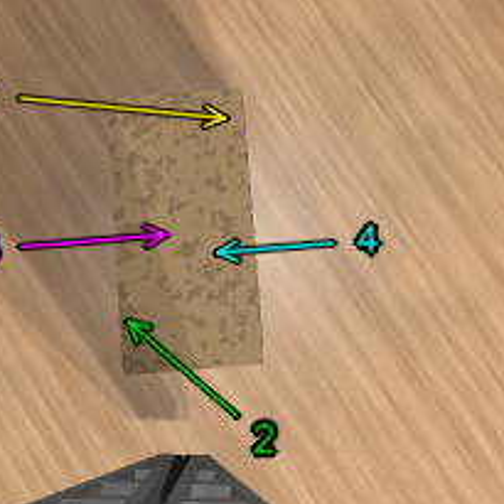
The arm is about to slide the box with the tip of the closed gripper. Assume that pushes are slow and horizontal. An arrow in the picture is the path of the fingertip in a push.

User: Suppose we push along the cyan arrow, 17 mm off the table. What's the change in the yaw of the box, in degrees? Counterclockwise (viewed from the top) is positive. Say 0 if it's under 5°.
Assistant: -16
